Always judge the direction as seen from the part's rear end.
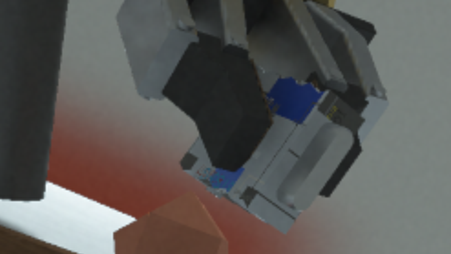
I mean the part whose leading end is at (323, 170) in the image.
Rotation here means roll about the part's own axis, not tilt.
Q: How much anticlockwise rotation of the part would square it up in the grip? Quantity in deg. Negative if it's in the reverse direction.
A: -19
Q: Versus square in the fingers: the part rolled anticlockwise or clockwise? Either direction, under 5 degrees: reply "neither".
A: Anticlockwise
